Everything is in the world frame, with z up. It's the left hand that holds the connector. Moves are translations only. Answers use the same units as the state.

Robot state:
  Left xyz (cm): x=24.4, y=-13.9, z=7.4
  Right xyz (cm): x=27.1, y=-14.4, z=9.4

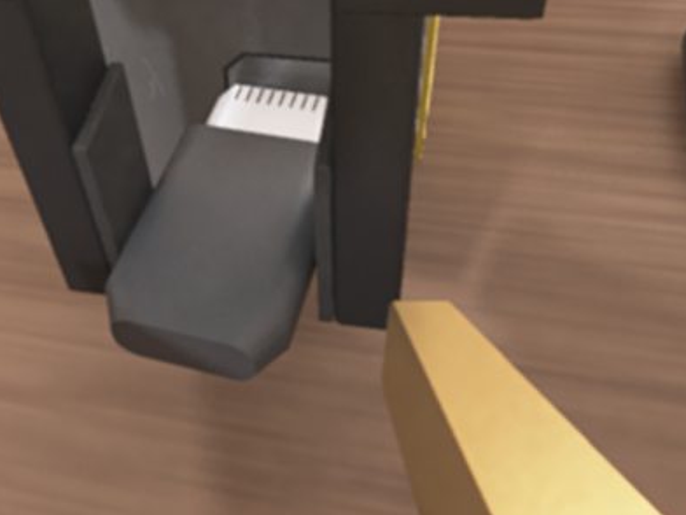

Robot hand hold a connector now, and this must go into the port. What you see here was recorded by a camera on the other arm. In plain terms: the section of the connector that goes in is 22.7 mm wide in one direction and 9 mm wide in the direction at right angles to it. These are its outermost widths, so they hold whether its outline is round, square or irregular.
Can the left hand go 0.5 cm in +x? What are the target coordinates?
x=24.9, y=-13.9, z=7.4
